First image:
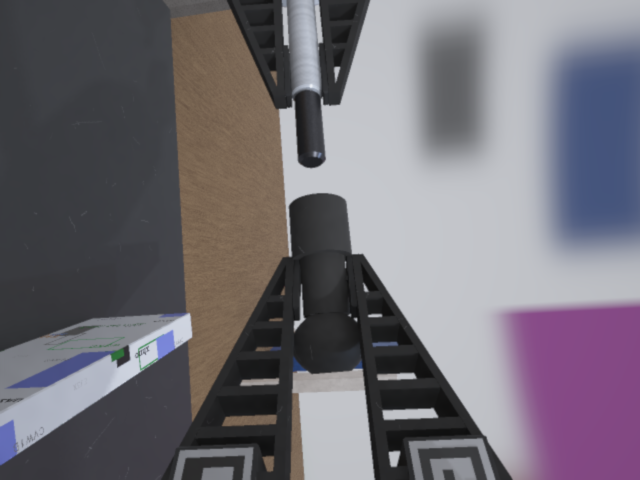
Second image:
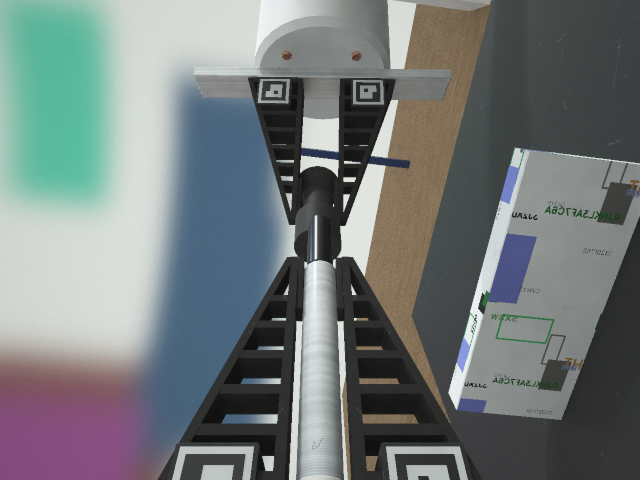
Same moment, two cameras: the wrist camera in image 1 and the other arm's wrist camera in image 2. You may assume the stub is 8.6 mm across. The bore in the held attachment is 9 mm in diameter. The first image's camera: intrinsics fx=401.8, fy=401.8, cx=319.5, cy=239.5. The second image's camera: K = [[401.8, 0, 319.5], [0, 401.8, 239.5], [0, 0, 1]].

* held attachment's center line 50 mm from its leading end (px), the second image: (317, 184)
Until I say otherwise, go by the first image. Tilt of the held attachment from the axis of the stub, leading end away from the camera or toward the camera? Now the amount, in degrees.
toward, 2.4°
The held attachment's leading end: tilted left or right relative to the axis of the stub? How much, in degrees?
left, 0.5°
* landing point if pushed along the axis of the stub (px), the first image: (316, 190)
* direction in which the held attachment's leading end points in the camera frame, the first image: [-0.08, -0.95, 0.32]
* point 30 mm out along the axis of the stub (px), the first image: (318, 256)
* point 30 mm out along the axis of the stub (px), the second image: (320, 178)
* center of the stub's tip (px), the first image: (312, 162)
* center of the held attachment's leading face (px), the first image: (317, 205)
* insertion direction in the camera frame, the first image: [-0.07, -0.93, 0.36]
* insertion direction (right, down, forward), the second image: [0.00, 0.66, -0.75]
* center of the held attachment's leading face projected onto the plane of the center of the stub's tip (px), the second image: (317, 257)
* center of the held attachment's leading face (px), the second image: (317, 247)
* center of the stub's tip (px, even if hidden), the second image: (320, 222)
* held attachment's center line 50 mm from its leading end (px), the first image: (330, 358)
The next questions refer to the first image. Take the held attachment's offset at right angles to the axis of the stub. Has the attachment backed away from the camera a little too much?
Yes
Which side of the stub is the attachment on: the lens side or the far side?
the far side
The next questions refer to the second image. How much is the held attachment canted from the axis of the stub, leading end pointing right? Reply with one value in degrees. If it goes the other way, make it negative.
0.5
